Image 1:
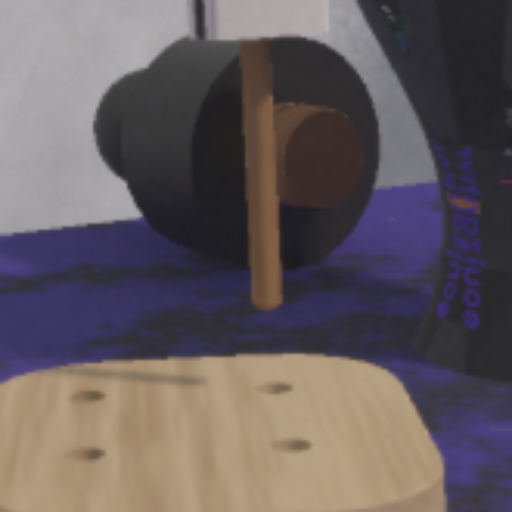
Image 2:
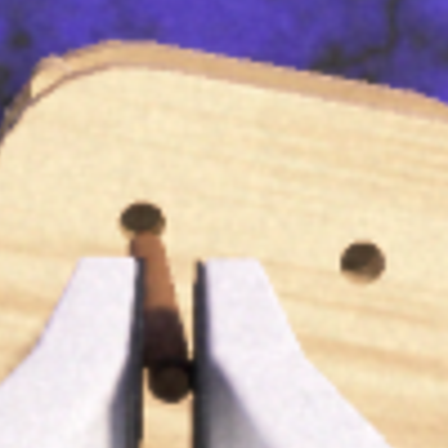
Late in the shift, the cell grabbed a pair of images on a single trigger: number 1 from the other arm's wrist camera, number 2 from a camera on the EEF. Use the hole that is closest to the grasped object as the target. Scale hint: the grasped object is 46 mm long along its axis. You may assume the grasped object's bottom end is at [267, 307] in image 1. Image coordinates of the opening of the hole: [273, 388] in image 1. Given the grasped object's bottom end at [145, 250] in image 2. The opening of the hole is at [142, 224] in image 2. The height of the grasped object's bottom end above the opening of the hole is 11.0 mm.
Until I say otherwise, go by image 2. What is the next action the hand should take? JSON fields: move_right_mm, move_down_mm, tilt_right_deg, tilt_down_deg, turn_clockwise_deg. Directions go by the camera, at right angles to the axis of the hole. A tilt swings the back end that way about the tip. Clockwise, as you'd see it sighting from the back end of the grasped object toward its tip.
{"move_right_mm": 0.1, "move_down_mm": -0.3, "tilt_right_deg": 0, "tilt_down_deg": 0, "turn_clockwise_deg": 0}
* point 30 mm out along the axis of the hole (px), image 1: [262, 168]
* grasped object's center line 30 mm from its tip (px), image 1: [256, 87]
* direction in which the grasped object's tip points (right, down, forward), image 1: [0.05, 1.00, 0.01]
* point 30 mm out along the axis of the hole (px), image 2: [155, 294]
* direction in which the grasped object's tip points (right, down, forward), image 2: [-0.07, -0.23, 0.97]
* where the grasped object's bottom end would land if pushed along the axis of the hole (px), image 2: [141, 226]
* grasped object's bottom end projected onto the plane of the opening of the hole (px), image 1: [271, 388]
